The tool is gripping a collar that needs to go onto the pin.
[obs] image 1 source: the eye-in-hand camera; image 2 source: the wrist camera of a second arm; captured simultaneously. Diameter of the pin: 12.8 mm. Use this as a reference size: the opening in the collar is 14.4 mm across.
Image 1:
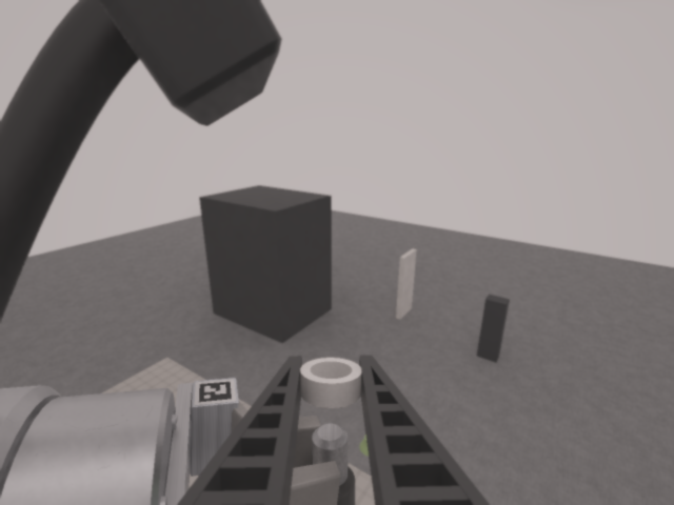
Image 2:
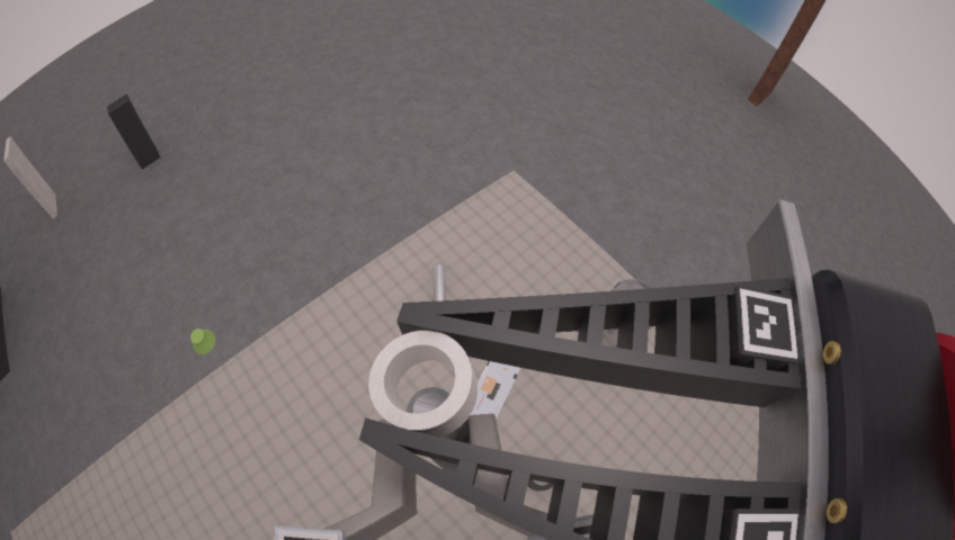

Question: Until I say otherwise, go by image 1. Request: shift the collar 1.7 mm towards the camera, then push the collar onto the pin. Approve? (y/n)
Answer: No. That move goes the wrong way. Swing the collar's back end 7° towards the camera, pivoting on its leading end. Shift the collar 1.7 mm away from the camera. Then push it straight on.
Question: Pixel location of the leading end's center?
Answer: (330, 393)
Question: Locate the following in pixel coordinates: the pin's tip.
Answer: (329, 431)
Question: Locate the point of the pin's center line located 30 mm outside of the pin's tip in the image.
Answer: (329, 355)
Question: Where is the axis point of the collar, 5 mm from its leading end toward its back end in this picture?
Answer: (330, 379)
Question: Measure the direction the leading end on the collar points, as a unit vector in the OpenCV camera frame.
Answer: [-0.02, 0.99, 0.10]
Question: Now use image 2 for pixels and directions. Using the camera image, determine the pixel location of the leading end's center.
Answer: (429, 391)
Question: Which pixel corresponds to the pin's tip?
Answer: (430, 409)
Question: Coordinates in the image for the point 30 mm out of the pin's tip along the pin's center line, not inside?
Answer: (410, 372)
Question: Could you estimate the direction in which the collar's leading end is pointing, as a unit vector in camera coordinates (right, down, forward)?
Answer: [0.15, 0.55, 0.82]
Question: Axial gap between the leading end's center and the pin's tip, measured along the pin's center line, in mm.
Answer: 16.6 mm
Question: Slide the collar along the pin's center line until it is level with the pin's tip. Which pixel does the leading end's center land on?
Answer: (437, 409)
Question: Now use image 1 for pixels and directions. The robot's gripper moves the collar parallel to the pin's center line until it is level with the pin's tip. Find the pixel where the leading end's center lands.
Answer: (331, 435)
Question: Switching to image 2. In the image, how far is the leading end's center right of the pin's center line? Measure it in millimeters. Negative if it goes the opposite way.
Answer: +1.7
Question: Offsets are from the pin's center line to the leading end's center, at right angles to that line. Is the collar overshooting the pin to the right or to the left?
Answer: right
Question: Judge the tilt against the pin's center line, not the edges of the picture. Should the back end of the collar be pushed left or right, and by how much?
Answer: Right, 7°
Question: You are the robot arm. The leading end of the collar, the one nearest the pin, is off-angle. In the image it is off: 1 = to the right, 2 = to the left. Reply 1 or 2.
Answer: 1
